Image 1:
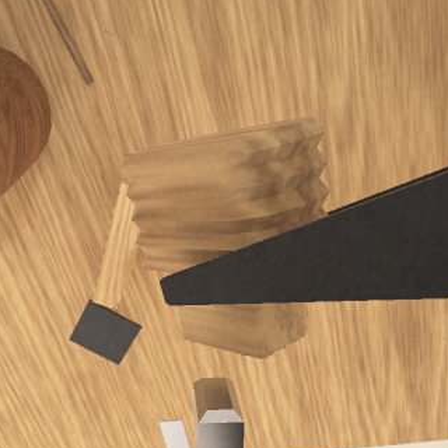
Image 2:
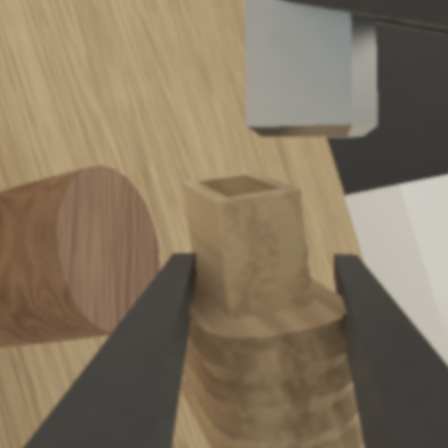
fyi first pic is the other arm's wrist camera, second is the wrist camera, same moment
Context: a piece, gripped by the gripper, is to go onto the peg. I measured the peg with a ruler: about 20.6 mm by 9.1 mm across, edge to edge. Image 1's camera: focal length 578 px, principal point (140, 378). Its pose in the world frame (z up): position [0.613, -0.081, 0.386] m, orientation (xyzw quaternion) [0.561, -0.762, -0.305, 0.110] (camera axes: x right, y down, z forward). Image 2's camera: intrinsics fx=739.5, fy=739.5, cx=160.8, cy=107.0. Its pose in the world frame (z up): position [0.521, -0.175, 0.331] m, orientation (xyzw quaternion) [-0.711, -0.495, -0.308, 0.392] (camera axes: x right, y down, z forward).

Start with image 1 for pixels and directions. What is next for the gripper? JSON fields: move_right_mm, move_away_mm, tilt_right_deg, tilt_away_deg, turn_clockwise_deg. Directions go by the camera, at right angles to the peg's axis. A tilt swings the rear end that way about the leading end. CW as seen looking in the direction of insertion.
{"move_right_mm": -5.6, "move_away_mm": -11.7, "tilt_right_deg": 9, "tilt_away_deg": 2, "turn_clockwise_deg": 39}
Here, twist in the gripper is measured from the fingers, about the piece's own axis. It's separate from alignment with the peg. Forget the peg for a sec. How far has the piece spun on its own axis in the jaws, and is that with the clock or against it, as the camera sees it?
18.4 degrees with the clock
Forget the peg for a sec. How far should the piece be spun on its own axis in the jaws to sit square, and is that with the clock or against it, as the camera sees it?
18.4 degrees against the clock
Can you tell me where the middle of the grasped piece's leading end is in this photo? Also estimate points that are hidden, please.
(242, 337)
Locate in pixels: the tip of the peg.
(216, 392)
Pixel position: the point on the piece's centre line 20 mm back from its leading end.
(228, 251)
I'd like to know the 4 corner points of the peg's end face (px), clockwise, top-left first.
(202, 378), (225, 377), (233, 409), (207, 410)
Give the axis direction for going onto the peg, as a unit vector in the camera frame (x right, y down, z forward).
[0.06, 0.92, 0.39]
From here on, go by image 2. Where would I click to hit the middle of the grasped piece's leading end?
(236, 184)
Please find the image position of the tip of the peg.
(310, 137)
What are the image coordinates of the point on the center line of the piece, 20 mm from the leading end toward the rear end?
(249, 295)
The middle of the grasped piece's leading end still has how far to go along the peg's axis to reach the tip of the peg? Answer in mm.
8.4 mm
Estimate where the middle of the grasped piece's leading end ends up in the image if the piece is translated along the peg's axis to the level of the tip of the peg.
(236, 137)
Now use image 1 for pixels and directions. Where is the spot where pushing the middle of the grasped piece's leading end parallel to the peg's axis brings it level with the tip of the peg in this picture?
(241, 371)
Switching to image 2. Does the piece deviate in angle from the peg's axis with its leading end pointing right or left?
left
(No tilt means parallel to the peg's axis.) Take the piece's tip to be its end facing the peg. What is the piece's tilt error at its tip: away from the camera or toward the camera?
The tip is off by 6.7° toward the camera.
